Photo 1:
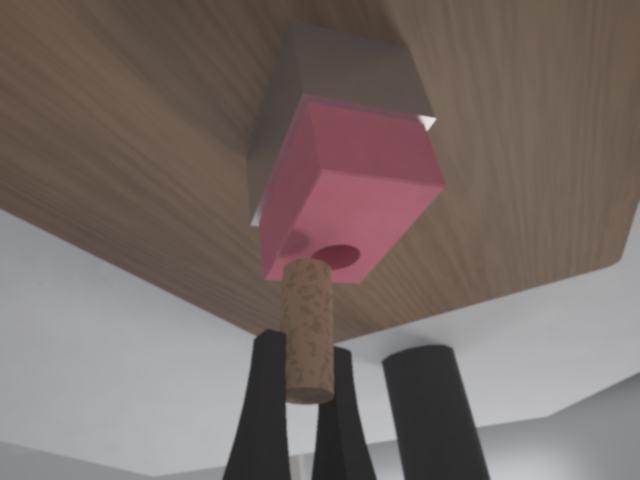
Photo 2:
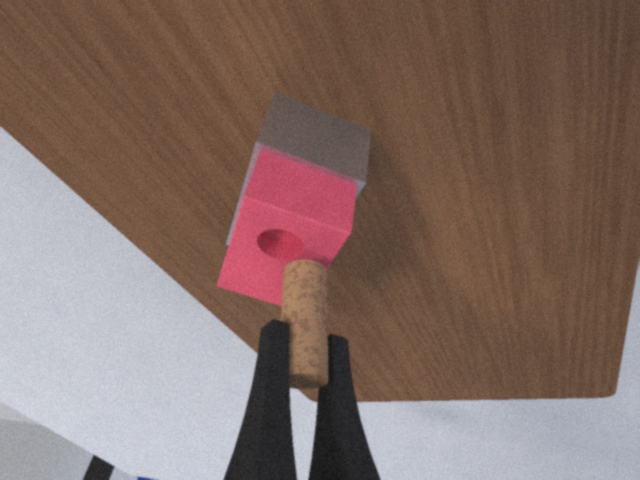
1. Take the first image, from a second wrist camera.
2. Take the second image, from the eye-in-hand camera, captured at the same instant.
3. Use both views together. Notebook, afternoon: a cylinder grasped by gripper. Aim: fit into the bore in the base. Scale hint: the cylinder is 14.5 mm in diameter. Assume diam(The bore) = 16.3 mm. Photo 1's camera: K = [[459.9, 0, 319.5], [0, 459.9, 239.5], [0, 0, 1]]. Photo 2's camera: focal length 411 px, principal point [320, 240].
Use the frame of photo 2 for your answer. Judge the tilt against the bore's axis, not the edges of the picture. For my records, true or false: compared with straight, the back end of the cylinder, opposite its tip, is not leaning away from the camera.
False
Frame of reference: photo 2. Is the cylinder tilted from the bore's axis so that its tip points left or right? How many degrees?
8.5° left
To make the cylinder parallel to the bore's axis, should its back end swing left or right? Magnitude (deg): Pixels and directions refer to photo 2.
8.5° left
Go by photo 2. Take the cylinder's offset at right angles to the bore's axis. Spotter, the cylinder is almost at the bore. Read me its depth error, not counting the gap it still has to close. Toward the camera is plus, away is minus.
-3.1 mm
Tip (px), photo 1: [307, 271]
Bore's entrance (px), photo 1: [335, 258]
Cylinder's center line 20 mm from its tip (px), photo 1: [306, 334]
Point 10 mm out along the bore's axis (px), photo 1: [340, 286]
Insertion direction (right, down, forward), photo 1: [-0.14, -0.85, 0.52]
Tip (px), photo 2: [305, 271]
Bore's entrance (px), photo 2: [280, 245]
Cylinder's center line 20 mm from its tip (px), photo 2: [303, 327]
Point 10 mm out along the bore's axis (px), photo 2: [274, 268]
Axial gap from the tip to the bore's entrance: 6.2 mm
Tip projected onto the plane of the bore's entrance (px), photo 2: [308, 257]
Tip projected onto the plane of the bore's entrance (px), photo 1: [304, 253]
